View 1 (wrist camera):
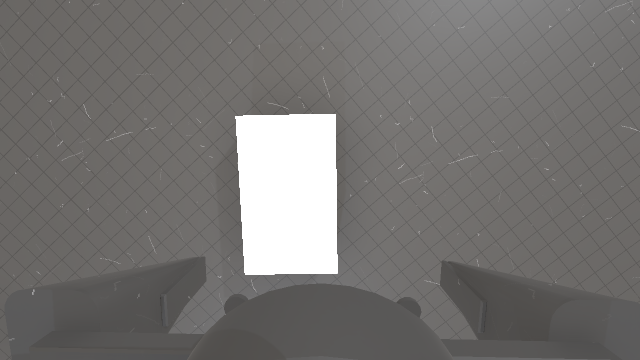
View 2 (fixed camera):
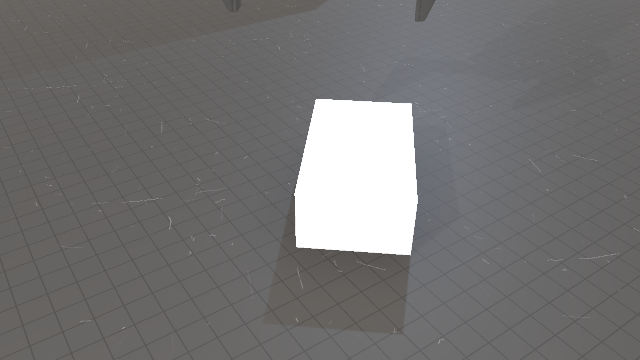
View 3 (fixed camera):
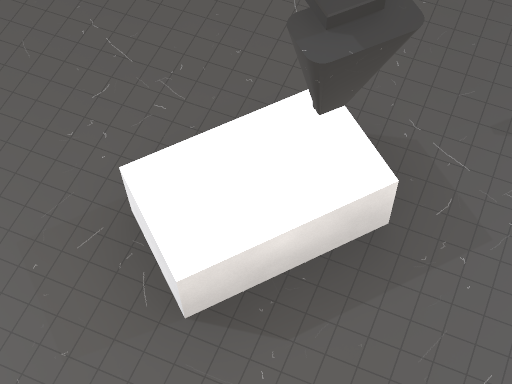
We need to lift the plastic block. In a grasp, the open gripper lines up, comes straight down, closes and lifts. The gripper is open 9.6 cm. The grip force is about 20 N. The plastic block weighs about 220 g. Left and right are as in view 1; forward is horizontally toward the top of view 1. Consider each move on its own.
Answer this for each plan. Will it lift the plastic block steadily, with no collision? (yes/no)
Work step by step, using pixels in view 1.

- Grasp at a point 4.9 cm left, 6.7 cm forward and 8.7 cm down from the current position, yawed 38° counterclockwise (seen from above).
Open fingertips: [200, 162] and [307, 75]
Their height above the table: 2.0 cm
Way in: clear.
The fingers overlap it by 1.7 cm from their tips.
They meet a corner or a slope.
That's too steep for friction to hold.
Answer: no

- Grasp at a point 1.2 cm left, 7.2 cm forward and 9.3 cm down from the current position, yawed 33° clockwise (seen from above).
Open fingertips: [249, 75] and [363, 152]
Their height above the table: 1.5 cm
Way in: clear.
The fingers overlap it by 2.2 cm from their tips.
They meet a corner or a slope.
That's too steep for friction to hold.
Answer: no

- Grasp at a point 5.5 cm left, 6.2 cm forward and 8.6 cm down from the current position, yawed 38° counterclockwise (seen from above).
Open fingertips: [191, 170] and [298, 83]
Their height above the table: 2.2 cm
Way in: clear.
The fingers overlap it by 1.6 cm from their tips.
They meet a corner or a slope.
That's too steep for friction to hold.
Answer: no

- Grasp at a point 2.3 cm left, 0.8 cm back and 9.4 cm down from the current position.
Open fingertips: [228, 222] and [357, 224]
Their height above the table: 1.4 cm
Way in: clear.
The fingers overlap it by 2.4 cm from their tips.
Width at the pads: 6.2 cm
Once gripped, the pads press on it head-on.
Weight: about 220 g
Center of mass: [291, 192], 2.4 cm horizontally from the middle of where it's gripped
The pads can hold that.
Answer: yes

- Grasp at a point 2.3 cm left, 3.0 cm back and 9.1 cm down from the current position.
Open fingertips: [228, 252] and [356, 255]
Their height above the table: 1.7 cm
Way in: clear.
The fingers overlap it by 2.0 cm from their tips.
Width at the pads: 6.2 cm
Once gripped, the pads press on it head-on.
Weight: about 220 g
Center of mass: [291, 192], 4.9 cm horizontally from the middle of where it's gripped
The pads can hold that.
Answer: yes

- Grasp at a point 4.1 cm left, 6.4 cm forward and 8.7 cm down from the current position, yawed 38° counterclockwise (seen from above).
Open fingertips: [211, 167] and [319, 81]
Their height above the table: 2.1 cm
Way in: clear.
The fingers overlap it by 1.6 cm from their tips.
They meet a corner or a slope.
That's too steep for friction to hold.
Answer: no
